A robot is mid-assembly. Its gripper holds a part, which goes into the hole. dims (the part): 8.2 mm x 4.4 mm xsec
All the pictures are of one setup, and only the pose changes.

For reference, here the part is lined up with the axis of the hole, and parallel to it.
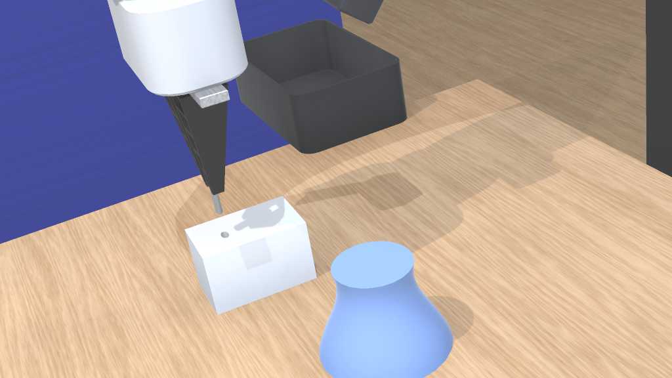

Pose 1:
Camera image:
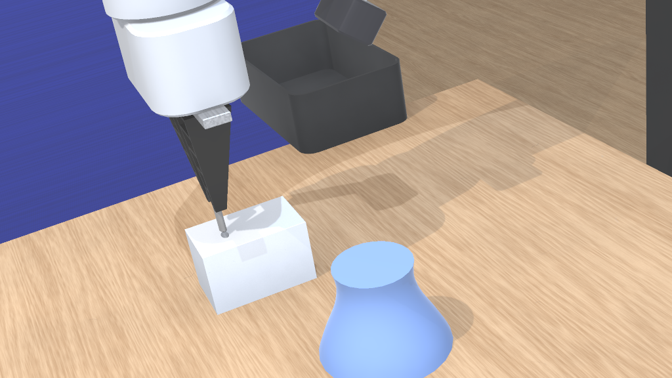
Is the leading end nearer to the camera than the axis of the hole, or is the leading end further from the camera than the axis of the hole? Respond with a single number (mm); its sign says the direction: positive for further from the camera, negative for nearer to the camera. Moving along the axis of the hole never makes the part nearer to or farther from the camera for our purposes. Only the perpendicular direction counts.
1.6
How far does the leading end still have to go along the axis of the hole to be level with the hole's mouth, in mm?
2.3 mm

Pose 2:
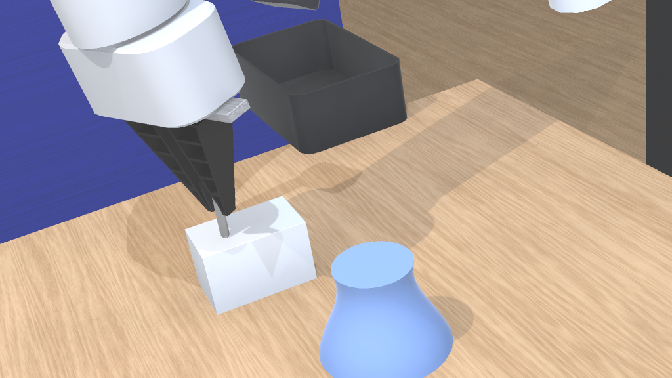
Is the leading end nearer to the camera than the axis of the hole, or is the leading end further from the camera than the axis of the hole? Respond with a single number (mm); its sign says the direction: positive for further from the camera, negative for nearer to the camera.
-1.4
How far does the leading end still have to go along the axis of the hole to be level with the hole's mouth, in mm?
1.3 mm

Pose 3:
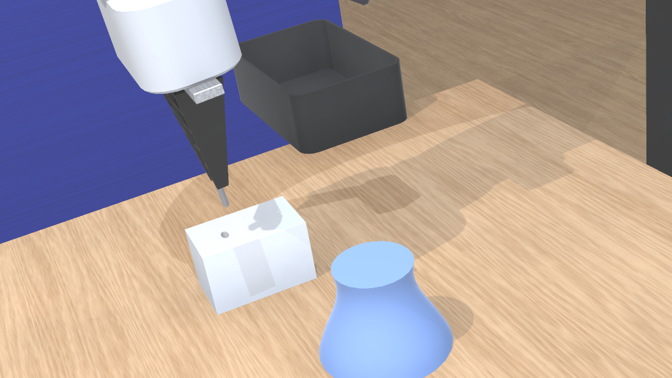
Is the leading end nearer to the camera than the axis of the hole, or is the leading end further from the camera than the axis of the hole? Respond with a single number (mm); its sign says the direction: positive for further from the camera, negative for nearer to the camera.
-5.7
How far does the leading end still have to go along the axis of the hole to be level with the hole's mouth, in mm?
24.3 mm

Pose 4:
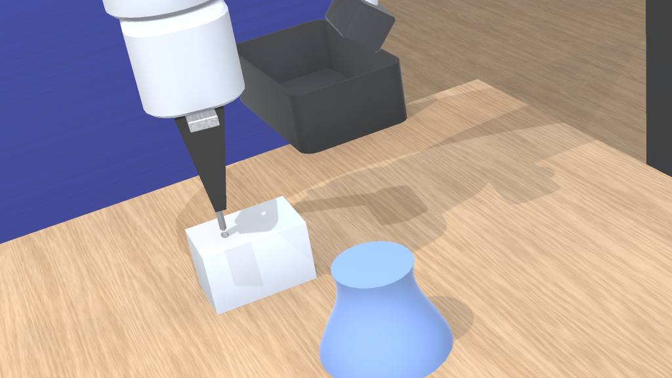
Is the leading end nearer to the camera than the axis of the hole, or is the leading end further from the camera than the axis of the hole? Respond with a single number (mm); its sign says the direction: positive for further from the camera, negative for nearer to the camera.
0.0
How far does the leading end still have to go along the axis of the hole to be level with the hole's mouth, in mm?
5.2 mm

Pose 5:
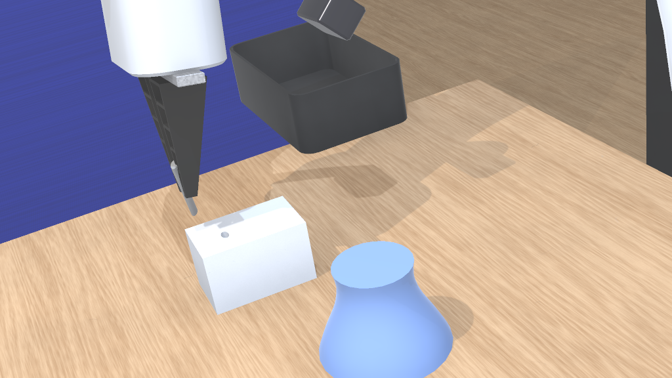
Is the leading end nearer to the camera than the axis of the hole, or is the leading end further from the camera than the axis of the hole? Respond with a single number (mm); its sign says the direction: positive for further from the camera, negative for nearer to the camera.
17.9
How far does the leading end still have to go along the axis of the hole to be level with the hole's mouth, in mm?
12.0 mm

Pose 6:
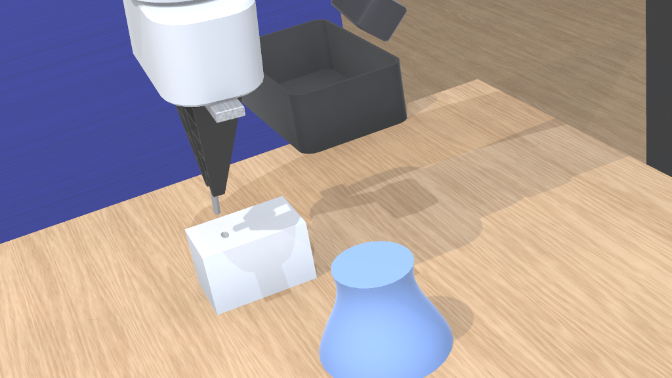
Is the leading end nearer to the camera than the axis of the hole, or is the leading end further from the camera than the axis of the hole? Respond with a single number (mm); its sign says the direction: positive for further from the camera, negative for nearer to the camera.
-0.2
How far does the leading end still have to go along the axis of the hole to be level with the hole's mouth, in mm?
17.8 mm

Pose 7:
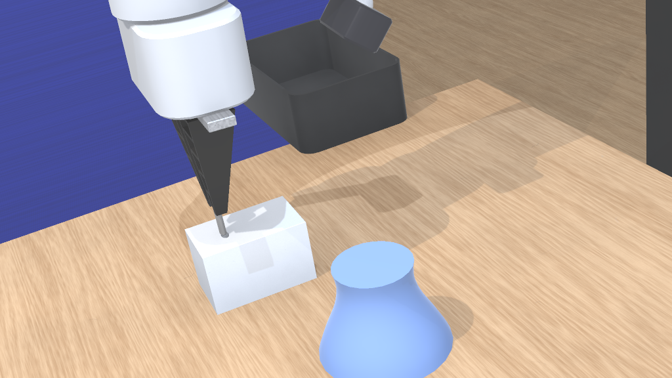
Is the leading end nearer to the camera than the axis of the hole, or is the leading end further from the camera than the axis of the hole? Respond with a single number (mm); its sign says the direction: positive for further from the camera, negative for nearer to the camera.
2.0
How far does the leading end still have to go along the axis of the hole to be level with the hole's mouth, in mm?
0.4 mm
